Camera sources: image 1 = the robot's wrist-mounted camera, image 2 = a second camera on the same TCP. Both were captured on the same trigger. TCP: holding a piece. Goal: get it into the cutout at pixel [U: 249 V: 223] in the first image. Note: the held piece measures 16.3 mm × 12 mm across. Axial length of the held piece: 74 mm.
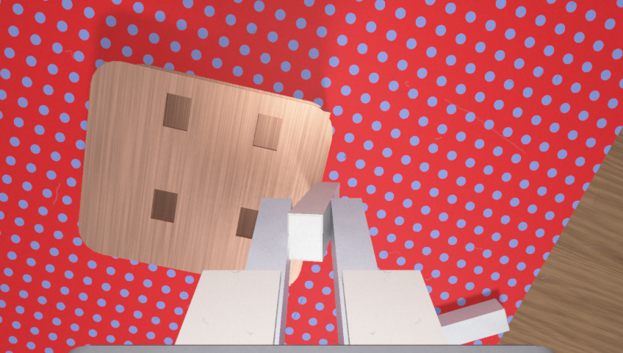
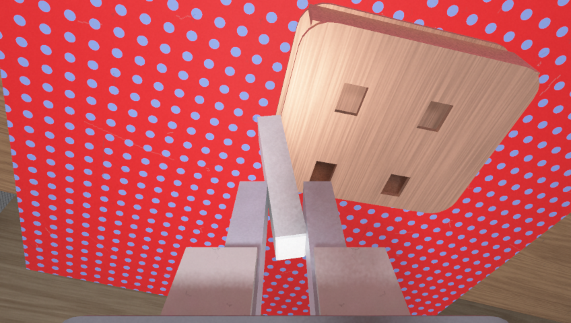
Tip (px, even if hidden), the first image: (328, 197)
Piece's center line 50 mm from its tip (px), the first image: (314, 220)
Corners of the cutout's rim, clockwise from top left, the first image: (240, 206), (264, 211), (258, 240), (235, 235)
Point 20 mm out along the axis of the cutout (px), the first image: (243, 238)
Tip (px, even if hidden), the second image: (269, 127)
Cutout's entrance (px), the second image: (351, 99)
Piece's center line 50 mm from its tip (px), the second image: (282, 200)
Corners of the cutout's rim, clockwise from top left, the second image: (344, 82), (368, 87), (357, 116), (334, 111)
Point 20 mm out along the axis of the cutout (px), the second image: (357, 121)
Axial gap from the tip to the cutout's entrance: 1.7 mm
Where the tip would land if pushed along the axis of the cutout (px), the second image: (269, 125)
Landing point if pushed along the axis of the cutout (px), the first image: (327, 196)
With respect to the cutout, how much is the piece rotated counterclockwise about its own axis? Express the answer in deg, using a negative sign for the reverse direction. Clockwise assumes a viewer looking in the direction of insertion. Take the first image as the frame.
+13
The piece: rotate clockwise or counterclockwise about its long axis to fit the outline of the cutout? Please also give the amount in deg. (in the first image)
Clockwise, 13 deg
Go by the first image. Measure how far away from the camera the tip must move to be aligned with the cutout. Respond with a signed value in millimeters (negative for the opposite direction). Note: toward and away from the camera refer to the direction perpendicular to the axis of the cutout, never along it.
+22.8
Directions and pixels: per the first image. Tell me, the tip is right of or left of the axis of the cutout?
Right
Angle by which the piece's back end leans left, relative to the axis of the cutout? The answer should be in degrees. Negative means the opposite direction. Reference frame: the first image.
+10
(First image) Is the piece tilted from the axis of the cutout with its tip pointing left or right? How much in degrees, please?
Right, 10 deg
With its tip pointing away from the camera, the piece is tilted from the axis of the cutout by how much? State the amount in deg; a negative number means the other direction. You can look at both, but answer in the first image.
+4
